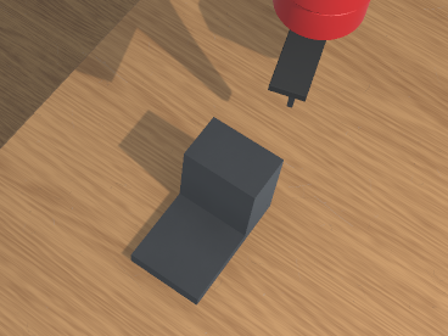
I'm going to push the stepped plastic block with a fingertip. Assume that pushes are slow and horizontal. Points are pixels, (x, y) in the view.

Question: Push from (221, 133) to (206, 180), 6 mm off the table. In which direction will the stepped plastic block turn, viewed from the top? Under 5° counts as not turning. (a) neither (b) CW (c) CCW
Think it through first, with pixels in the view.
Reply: In the view, it goes mostly down.
The center of mass is at (220, 195). Projected to the push's height, it's at (217, 209).
The push's line passes left of the center of mass.
Pushing down, left of the center of mass, turns it counterclockwise.
Answer: c
